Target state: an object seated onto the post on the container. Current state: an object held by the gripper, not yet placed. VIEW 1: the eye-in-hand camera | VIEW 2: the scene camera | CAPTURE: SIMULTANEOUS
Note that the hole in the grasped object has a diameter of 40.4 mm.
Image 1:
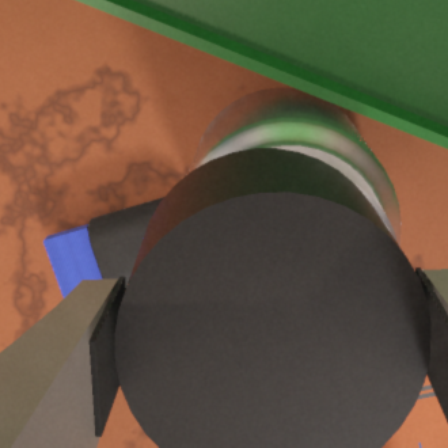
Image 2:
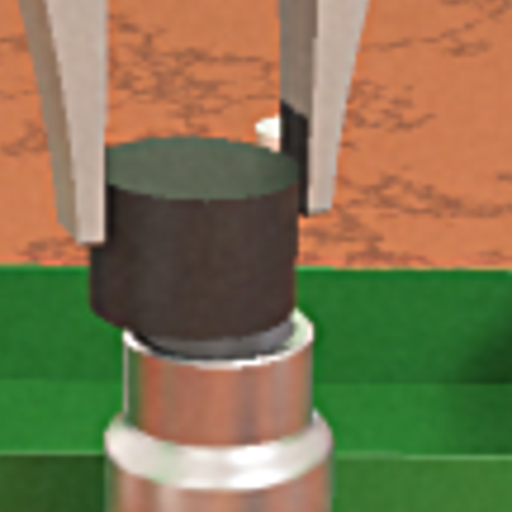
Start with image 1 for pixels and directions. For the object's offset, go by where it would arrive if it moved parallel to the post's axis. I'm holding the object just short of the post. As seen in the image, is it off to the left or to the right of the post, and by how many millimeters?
To the left, 5.0 mm

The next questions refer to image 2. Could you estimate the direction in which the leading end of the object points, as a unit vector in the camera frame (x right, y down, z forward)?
[-0.03, 0.96, 0.28]

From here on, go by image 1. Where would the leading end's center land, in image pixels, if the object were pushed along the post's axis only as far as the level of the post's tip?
(264, 260)

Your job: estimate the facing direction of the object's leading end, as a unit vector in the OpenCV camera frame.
[-0.06, -0.17, 0.98]

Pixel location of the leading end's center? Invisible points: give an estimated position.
(264, 269)

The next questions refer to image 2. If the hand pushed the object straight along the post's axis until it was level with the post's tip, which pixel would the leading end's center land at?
(191, 325)

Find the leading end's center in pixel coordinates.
(191, 303)

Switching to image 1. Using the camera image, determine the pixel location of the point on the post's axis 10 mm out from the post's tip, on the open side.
(295, 294)

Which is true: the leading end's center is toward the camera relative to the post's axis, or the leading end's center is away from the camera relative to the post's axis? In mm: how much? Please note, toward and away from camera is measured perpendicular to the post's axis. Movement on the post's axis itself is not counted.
Toward, 2.9 mm

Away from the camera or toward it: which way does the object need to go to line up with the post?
away

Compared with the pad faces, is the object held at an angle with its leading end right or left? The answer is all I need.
Left

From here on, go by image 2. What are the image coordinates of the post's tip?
(218, 326)

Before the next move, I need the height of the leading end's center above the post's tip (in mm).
5.0 mm

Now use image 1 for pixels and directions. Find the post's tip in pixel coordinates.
(293, 273)

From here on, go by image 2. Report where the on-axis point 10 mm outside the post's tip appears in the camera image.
(218, 282)

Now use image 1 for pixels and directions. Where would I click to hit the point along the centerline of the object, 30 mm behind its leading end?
(275, 346)

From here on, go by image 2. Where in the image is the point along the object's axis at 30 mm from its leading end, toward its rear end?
(196, 167)

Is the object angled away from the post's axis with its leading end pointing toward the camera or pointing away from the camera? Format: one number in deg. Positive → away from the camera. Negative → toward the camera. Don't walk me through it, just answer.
-1
